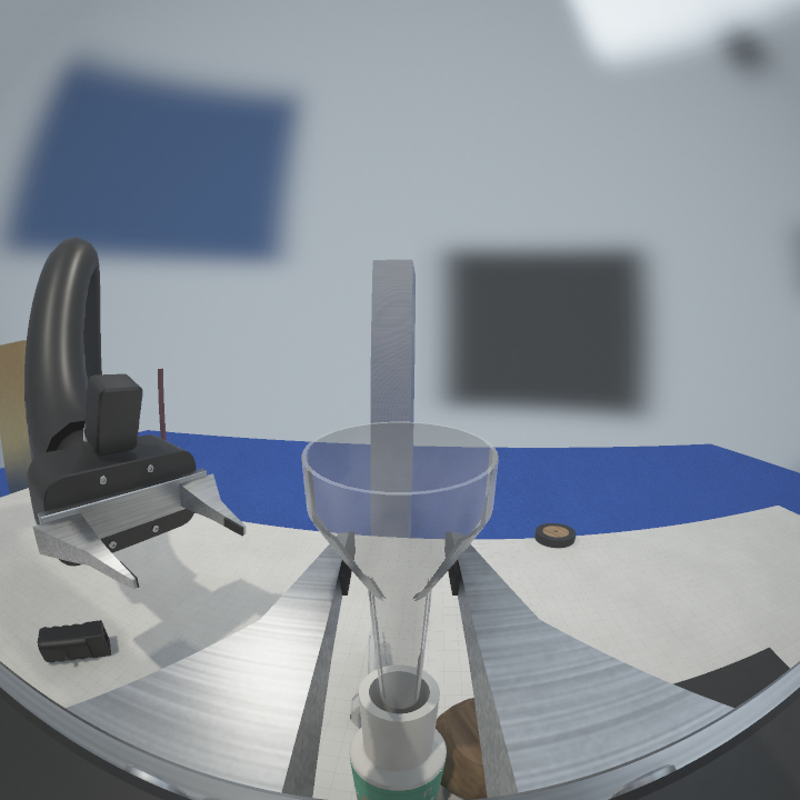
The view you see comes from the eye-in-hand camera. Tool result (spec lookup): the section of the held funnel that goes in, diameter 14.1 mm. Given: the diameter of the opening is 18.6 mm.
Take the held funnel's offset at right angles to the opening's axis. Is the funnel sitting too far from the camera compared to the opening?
No
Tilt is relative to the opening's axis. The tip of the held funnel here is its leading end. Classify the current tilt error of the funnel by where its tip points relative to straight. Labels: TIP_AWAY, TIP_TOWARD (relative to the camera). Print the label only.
TIP_AWAY
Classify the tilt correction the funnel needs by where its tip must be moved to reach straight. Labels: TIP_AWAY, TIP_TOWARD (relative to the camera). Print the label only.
TIP_TOWARD
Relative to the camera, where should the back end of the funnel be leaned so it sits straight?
Away from the camera
